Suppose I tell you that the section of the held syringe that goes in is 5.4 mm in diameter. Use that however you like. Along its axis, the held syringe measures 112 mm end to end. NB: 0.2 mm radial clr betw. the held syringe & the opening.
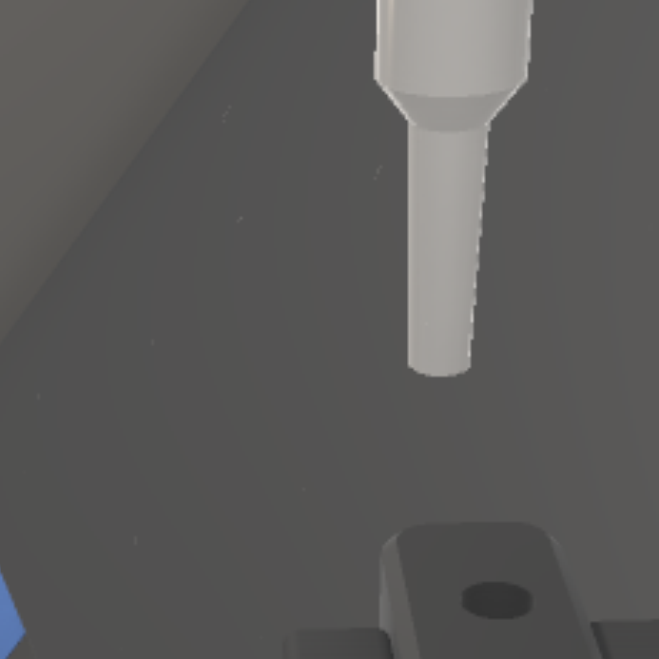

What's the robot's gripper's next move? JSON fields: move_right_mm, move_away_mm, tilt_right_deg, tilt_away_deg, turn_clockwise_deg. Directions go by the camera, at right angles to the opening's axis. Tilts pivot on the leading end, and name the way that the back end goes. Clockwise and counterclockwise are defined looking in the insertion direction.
{"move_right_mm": 5.1, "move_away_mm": -1.2, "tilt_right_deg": 0, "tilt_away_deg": 0, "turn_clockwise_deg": 0}
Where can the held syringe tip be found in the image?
x=439, y=364
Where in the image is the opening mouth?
x=497, y=600
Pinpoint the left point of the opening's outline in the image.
x=459, y=598
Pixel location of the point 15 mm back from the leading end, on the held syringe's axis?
x=447, y=161
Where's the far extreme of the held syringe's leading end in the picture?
x=440, y=352
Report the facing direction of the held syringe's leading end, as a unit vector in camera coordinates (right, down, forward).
[0.05, 0.86, 0.51]
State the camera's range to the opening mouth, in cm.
14.6 cm
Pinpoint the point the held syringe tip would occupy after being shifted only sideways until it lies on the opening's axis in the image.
x=511, y=372
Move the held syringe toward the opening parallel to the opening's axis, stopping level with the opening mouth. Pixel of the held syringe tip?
x=430, y=589
